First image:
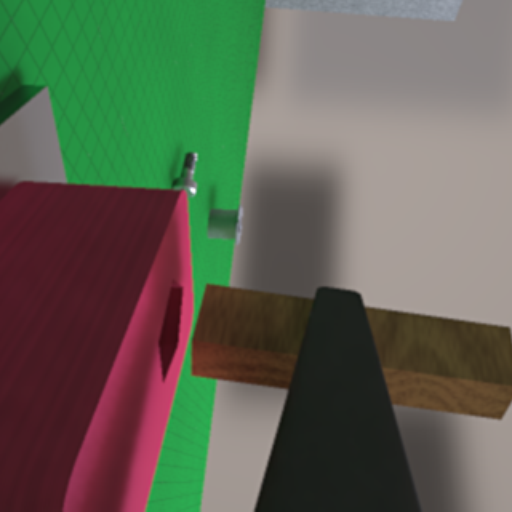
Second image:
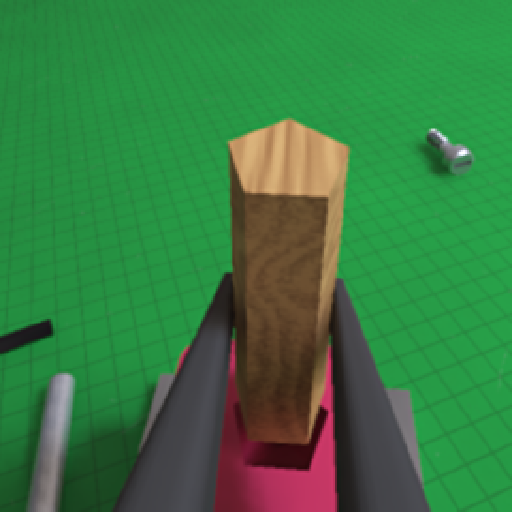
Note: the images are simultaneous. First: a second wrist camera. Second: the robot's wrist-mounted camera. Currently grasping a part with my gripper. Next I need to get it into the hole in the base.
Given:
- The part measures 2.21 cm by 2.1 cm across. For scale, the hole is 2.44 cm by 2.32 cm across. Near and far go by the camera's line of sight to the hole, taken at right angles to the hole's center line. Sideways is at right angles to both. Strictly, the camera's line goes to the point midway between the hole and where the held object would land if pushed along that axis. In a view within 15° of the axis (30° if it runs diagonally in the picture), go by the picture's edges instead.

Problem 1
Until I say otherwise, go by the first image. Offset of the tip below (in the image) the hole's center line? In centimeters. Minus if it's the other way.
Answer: -0.1
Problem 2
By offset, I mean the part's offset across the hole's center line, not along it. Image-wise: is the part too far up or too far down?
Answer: Too far up
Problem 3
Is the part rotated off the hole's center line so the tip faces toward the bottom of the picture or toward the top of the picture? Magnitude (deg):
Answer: up, 5°
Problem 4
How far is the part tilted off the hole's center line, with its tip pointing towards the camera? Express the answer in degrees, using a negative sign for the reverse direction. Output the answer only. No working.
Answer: 0
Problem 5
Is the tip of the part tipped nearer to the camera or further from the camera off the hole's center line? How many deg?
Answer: 0°
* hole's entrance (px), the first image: (171, 326)
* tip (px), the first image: (201, 324)
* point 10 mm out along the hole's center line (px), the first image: (212, 328)
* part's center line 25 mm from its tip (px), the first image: (300, 338)
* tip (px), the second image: (279, 400)
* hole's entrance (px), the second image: (279, 423)
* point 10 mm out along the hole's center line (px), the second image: (278, 397)
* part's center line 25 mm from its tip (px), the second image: (281, 337)
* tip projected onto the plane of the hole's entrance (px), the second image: (280, 419)
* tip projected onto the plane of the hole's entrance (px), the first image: (173, 323)
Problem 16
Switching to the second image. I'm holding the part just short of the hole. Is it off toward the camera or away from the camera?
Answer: It's off away from the camera.
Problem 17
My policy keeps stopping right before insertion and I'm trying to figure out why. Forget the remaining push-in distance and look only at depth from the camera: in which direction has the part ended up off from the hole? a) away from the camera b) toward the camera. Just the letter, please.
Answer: a
